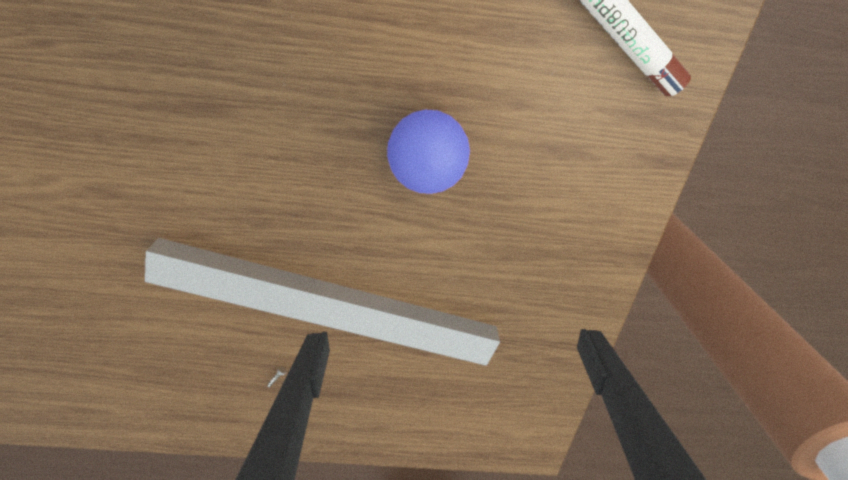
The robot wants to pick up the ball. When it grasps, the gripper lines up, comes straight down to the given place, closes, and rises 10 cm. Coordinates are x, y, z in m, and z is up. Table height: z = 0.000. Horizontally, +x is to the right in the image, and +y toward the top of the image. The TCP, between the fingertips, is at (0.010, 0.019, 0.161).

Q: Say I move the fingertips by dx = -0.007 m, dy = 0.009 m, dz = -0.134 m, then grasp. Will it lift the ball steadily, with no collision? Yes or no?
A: Yes

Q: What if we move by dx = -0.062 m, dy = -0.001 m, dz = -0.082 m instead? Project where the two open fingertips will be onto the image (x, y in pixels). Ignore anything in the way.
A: (231, 225) and (401, 223)

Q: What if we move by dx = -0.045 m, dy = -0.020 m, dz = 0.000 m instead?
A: (208, 382) and (443, 380)
